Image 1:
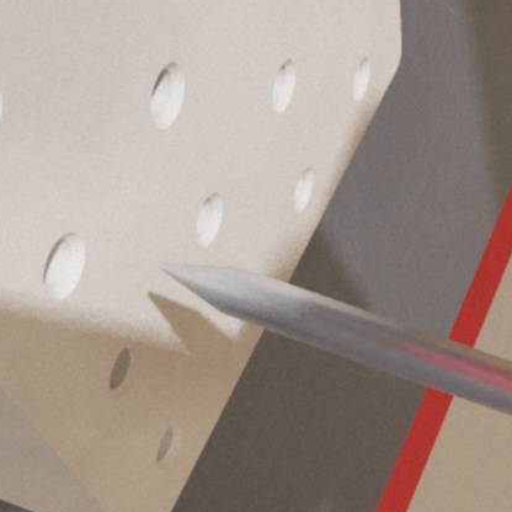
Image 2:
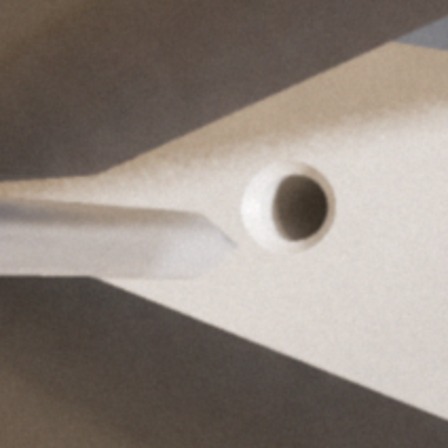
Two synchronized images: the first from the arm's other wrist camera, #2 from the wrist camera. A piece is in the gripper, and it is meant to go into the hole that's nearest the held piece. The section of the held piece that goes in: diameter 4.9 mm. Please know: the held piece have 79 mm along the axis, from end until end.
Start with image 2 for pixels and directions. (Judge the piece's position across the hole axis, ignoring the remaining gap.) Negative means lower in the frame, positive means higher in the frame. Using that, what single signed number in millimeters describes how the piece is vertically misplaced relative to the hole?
-3.3 mm
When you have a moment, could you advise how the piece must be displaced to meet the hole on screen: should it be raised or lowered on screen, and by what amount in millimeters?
Raised, 3.3 mm
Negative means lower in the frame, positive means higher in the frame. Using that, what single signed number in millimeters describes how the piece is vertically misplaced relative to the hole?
-3.3 mm
